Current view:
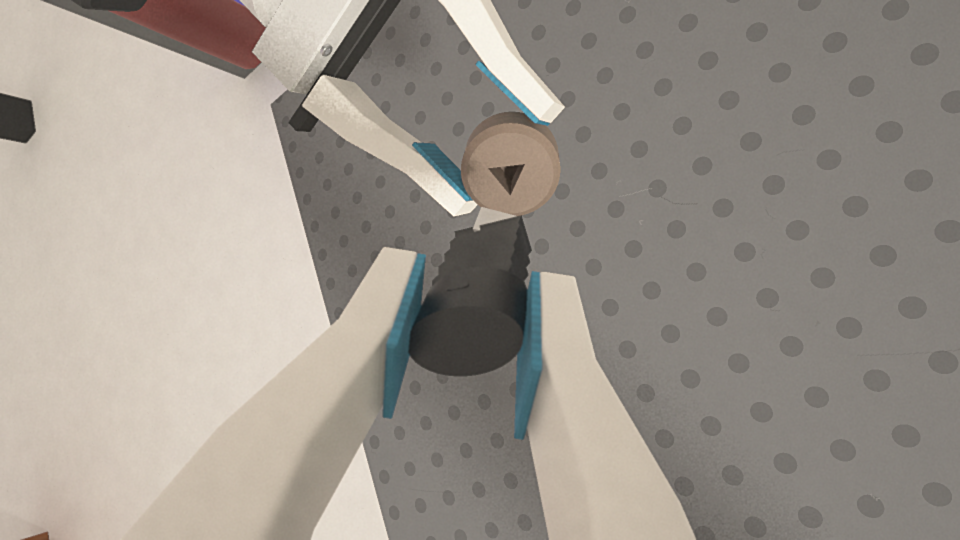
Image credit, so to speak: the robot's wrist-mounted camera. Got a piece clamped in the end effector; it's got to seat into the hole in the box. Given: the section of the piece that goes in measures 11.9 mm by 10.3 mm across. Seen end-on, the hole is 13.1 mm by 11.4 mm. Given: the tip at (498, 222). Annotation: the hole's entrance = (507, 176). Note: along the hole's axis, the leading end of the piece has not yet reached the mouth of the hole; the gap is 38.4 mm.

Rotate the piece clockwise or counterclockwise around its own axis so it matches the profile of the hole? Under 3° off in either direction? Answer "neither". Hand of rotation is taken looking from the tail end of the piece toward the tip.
Counterclockwise
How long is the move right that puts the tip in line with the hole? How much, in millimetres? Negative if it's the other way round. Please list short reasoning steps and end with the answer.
Tip at (498, 222), hole at (507, 176)
Gap along the axis ≈ 38.4 mm
Pushed straight in, it lands at (504, 171)
Its miss has a component of 3.9 px left
Scale that way ≈ 2.84 px/mm
Offset = 3.9 / 2.84 = 1.4 mm
Answer: 1.4
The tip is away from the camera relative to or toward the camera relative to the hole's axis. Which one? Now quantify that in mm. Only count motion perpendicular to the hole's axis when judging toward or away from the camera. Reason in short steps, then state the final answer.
Tip at (498, 222), hole at (507, 176)
Gap along the axis ≈ 38.4 mm
Pushed straight in, it lands at (504, 171)
Its miss has a component of 4.3 px toward the camera
Scale that way ≈ 2.66 px/mm
Offset = 4.3 / 2.66 = 1.6 mm
Answer: Toward, 1.6 mm
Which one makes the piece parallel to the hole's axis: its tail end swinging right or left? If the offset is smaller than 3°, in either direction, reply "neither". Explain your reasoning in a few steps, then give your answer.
Tip at (498, 222)
50 mm back along its center line: (472, 311)
If it were straight, that would be at (486, 329)
The difference has a component of 15.9 px left
At about 4.68 px/mm, that's 15.9 / 4.68 = 3.4 mm
Its tail end leans asin(3.4 / 50) = 4° that way, so its tip points right
Answer: Right
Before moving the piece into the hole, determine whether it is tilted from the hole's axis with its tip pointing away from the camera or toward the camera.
Away
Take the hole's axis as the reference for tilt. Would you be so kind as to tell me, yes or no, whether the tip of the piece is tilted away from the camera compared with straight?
Yes
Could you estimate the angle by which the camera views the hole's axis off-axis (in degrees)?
23°
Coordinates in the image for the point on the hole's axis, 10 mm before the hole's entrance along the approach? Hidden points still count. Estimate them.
(506, 187)
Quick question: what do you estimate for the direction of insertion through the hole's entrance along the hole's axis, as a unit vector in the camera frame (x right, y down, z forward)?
[0.09, -0.53, 0.84]
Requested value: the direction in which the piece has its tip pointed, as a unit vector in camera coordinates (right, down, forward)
[0.15, -0.45, 0.88]
